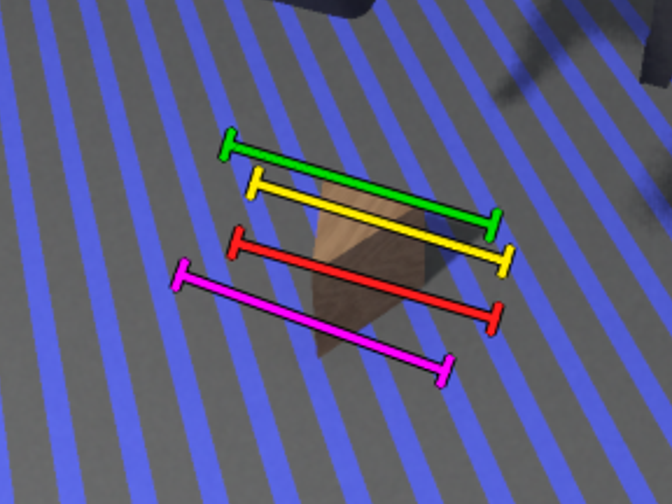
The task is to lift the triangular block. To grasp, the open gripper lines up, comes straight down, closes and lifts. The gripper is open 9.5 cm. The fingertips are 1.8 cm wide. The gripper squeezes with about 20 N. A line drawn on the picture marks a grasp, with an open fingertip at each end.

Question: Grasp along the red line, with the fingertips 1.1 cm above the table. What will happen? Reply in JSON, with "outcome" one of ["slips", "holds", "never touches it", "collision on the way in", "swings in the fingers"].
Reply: {"outcome": "holds"}
